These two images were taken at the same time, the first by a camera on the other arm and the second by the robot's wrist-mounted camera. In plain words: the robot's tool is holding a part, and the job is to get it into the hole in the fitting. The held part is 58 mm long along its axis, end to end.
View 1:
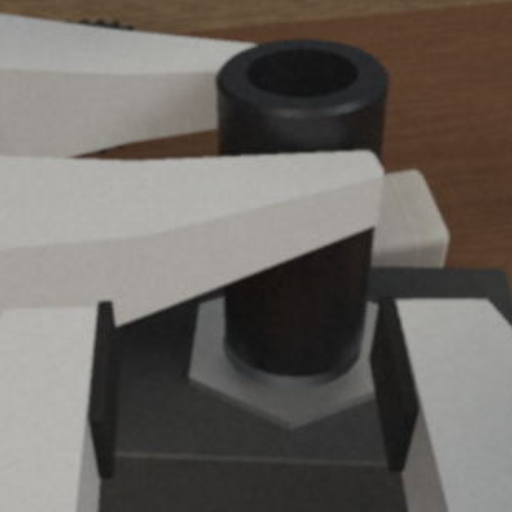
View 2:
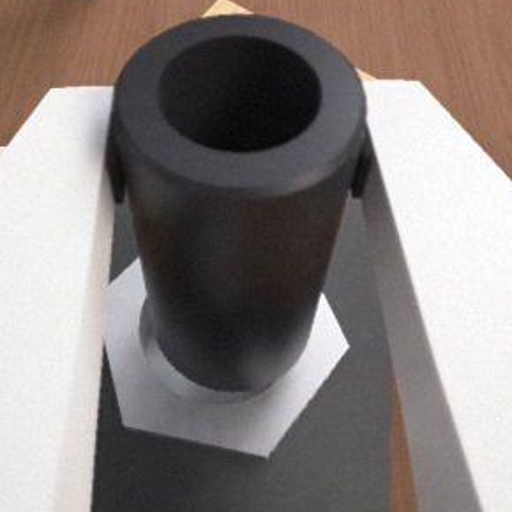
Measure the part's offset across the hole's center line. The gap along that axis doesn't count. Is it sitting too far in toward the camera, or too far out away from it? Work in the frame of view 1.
Too far in toward the camera

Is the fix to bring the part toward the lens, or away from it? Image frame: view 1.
Away from the lens, 3 mm.
